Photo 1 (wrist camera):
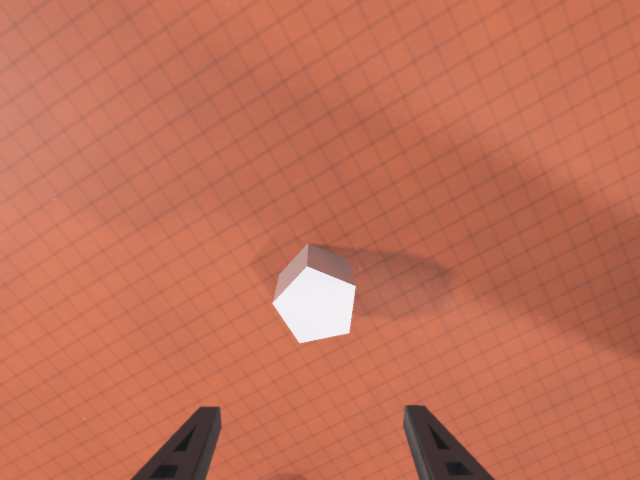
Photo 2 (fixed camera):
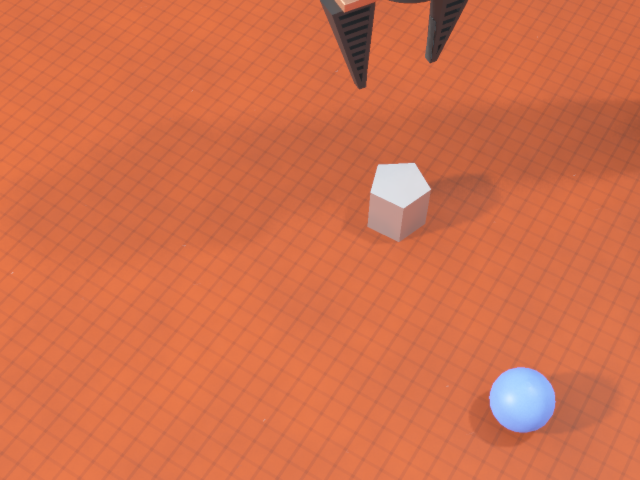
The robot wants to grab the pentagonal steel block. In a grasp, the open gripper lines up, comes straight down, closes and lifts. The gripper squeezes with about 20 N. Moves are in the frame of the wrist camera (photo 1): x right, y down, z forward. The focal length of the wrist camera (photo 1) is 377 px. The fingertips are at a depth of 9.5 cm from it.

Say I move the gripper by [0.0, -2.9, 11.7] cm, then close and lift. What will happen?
It's held firmly, and lifts cleanly.

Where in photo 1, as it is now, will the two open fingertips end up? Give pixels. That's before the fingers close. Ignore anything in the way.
[275, 267] and [357, 267]

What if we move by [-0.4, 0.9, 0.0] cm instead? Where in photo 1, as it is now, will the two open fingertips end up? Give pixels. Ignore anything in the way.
[203, 451] and [386, 449]

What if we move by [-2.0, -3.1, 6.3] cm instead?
[213, 271] and [323, 271]

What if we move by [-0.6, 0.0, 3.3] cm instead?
[229, 370] and [364, 370]

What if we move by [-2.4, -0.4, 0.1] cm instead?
[130, 399] and [310, 398]

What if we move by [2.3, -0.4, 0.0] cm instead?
[313, 400] and [494, 399]

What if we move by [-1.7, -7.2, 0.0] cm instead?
[152, 128] and [335, 130]

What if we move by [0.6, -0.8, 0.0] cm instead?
[243, 383] and [425, 383]

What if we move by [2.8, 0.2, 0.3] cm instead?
[331, 418] and [506, 417]
